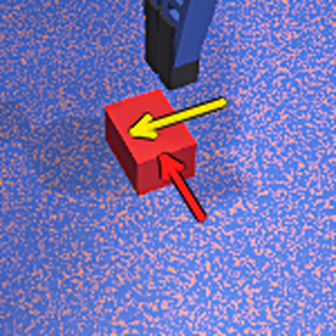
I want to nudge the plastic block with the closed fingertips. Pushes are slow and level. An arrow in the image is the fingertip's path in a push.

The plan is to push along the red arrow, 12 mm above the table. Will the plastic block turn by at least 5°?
No
